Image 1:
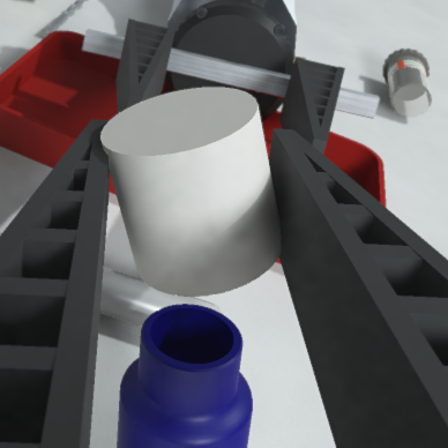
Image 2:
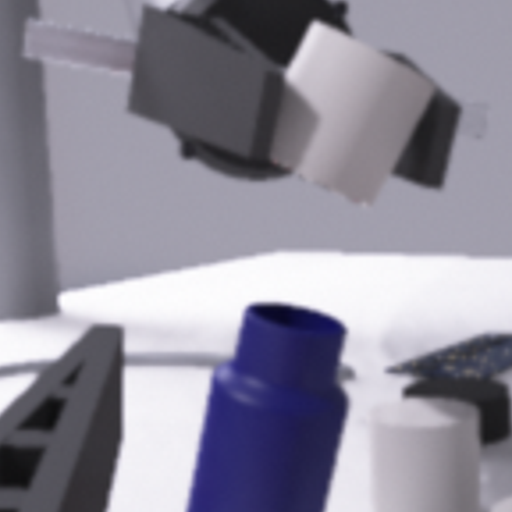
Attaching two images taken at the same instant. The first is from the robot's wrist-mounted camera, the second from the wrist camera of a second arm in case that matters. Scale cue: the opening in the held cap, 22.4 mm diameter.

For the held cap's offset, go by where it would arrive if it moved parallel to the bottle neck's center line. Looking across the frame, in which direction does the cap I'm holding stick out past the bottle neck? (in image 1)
To the right.
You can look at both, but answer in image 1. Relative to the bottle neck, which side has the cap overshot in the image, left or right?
Right
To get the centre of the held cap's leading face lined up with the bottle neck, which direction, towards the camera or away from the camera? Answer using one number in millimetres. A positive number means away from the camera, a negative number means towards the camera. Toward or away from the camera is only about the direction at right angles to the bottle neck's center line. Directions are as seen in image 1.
9
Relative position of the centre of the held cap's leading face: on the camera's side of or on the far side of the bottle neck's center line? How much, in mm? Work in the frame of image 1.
9 mm to the camera's side
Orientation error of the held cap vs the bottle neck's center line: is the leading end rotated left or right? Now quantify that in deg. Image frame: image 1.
16° right
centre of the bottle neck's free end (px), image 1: (191, 334)
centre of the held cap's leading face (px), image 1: (208, 250)
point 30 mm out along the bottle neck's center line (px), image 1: (204, 205)
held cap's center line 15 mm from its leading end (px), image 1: (191, 177)
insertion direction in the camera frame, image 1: [-0.05, 0.94, 0.35]
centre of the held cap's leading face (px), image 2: (311, 176)
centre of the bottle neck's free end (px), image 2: (296, 316)
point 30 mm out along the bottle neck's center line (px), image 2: (327, 166)
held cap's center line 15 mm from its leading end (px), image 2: (347, 107)
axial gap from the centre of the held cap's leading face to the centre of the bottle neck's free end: 26 mm
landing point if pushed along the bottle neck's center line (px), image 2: (285, 302)
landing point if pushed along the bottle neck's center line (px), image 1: (196, 367)
